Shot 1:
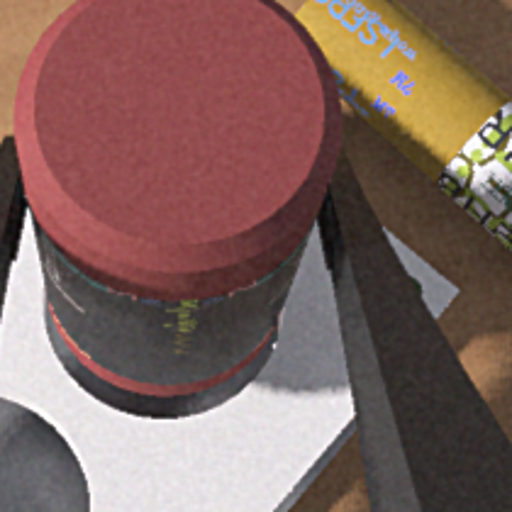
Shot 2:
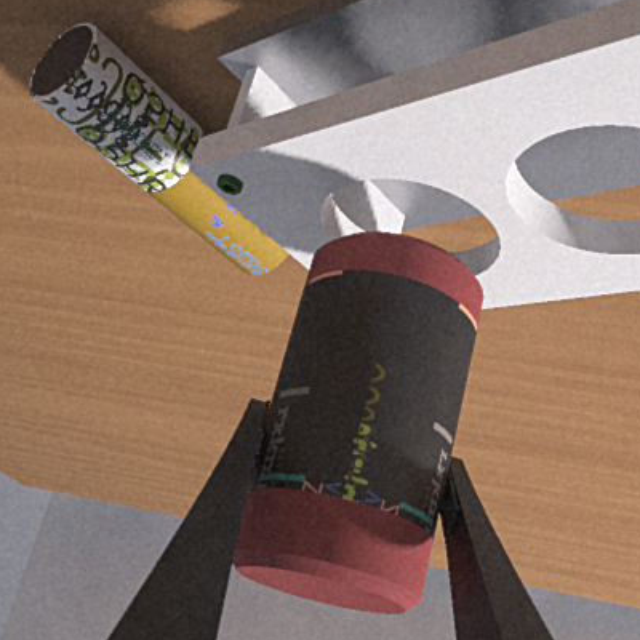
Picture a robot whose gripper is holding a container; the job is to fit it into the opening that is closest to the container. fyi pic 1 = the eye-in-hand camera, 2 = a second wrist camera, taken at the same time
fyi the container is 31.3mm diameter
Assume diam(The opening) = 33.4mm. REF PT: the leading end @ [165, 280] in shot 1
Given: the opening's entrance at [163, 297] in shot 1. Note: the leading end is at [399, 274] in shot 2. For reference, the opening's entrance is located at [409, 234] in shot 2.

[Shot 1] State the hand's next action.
It's lined up and straight, so slide it straight in.
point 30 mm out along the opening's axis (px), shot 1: [168, 228]
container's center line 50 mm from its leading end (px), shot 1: [176, 136]
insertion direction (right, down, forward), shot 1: [-0.03, 0.40, 0.92]
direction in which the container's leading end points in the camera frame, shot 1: [-0.04, 0.40, 0.91]
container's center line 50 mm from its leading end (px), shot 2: [332, 543]
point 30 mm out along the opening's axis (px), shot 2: [373, 383]
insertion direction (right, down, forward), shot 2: [0.22, -0.91, 0.34]
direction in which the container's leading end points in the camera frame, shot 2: [0.23, -0.91, 0.34]
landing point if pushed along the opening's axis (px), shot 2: [408, 234]
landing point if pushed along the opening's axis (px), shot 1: [164, 298]
